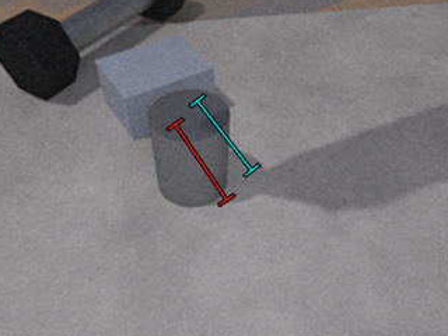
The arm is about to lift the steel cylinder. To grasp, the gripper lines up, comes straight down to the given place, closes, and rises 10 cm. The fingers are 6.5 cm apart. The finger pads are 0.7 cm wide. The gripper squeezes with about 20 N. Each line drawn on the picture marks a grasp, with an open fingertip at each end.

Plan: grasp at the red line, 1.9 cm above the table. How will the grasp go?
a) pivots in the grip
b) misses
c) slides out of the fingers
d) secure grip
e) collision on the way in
d
